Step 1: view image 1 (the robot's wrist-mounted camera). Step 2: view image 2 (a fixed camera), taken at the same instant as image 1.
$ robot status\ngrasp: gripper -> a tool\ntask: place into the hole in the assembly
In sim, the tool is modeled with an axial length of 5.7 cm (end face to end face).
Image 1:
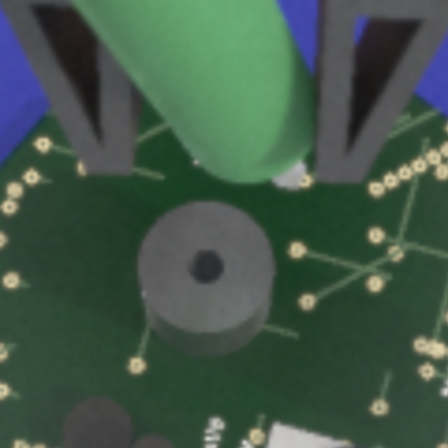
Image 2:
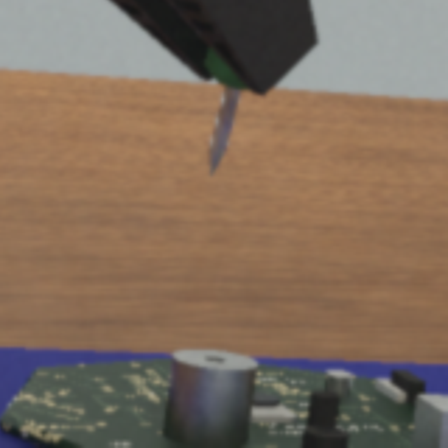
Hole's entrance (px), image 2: x=215, y=359
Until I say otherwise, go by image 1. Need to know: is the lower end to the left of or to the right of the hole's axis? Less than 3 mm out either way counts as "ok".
Right
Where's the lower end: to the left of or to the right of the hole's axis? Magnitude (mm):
Right, 8.1 mm
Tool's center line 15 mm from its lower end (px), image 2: x=233, y=88
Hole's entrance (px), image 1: x=206, y=266
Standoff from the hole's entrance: 27.5 mm
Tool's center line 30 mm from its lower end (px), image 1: x=213, y=53
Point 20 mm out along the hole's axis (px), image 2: x=232, y=231
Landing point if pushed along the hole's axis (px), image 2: x=188, y=347
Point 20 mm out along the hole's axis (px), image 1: x=203, y=209
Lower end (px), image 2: x=210, y=175
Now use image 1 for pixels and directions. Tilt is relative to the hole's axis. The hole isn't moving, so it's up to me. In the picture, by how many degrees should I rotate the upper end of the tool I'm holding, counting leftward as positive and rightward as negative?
-13°
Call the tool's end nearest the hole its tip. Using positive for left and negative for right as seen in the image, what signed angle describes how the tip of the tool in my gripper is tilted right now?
-13°
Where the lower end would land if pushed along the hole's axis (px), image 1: x=286, y=267
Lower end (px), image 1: x=297, y=186
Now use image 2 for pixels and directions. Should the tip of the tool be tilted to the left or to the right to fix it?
The tip should be tilted to the right.
